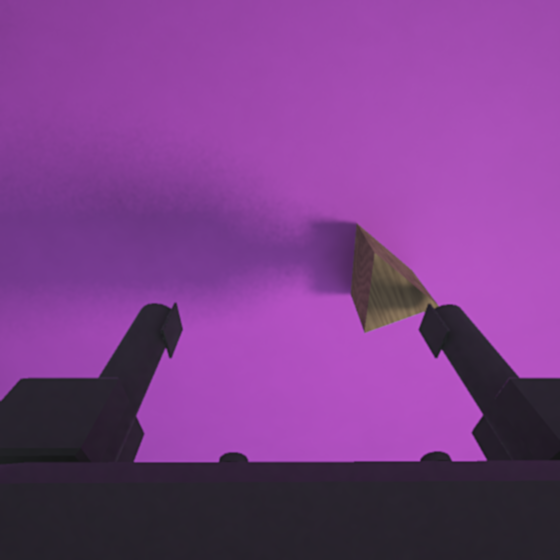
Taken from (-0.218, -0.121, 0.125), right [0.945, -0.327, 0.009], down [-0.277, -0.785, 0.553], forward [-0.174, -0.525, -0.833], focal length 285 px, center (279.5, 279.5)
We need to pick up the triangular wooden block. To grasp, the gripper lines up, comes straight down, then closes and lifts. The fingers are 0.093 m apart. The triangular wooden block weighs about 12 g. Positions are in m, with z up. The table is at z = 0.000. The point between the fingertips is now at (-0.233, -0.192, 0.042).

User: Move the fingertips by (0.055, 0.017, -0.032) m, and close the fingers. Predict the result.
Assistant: The fingers miss it, and close on air.

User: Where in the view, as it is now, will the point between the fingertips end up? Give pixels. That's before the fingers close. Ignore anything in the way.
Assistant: (412, 202)

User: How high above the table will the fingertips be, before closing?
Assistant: 0.009 m

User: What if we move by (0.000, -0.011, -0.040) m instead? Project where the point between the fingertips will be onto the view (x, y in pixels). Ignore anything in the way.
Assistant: (302, 281)

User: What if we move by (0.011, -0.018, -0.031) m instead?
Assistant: (329, 296)

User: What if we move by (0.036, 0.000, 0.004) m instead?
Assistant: (400, 297)
